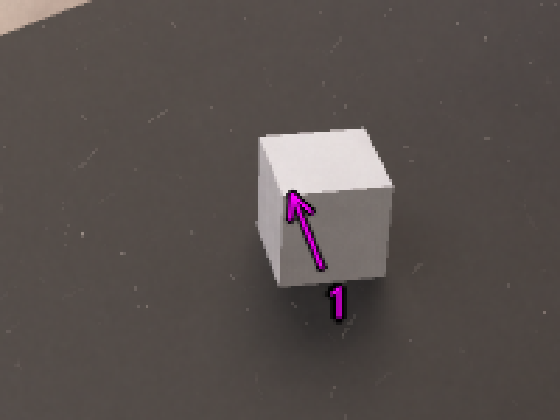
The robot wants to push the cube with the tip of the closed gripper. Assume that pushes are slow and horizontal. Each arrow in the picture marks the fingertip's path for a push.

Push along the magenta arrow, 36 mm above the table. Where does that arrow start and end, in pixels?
From (321, 267) to (292, 195)

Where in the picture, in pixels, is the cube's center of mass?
(322, 206)

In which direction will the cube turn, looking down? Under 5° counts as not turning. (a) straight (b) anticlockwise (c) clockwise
c
